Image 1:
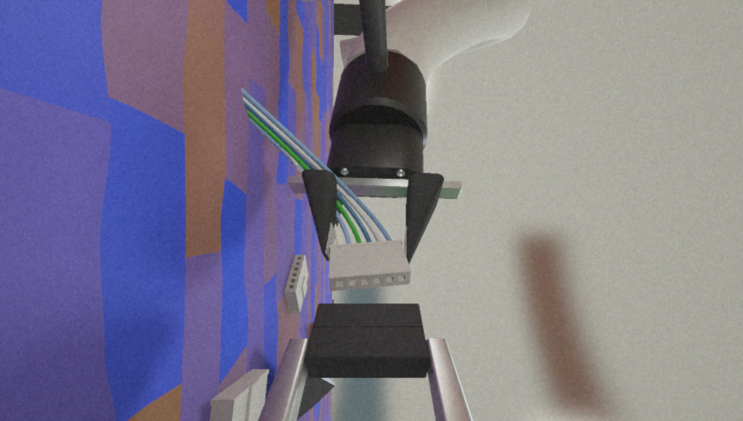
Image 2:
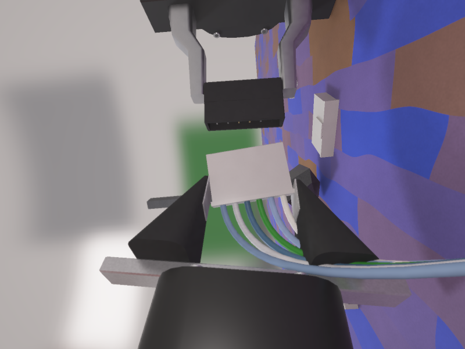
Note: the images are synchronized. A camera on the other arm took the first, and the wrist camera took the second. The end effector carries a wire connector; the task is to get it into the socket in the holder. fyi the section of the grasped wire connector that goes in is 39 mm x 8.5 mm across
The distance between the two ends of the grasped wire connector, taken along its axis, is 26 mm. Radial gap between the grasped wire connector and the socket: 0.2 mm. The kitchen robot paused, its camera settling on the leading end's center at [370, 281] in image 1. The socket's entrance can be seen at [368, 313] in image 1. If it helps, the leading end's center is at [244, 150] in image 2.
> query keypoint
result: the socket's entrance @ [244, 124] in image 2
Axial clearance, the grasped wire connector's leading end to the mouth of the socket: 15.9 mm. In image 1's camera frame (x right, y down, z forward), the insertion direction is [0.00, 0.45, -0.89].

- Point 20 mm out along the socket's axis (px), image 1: [369, 280]
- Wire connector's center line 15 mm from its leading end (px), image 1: [367, 261]
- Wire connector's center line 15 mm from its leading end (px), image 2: [249, 178]
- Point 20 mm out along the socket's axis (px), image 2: [246, 159]
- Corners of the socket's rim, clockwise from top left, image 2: [207, 123], [281, 119], [279, 126], [210, 130]
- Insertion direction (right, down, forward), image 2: [-0.03, -0.97, 0.23]
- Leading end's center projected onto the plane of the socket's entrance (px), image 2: [243, 122]
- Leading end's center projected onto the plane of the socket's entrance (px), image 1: [370, 307]
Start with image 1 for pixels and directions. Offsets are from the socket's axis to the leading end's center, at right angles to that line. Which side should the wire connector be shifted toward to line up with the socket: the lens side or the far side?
the far side
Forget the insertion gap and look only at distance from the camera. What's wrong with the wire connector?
Too close to the camera.
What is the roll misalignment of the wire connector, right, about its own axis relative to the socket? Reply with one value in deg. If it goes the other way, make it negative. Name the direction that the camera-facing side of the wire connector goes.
0
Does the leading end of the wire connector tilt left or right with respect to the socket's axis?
Right
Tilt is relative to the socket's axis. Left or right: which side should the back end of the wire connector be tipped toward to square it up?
Right
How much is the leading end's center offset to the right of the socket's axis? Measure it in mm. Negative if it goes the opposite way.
0.6
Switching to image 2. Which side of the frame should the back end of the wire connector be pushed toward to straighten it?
Left
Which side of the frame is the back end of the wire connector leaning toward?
Right
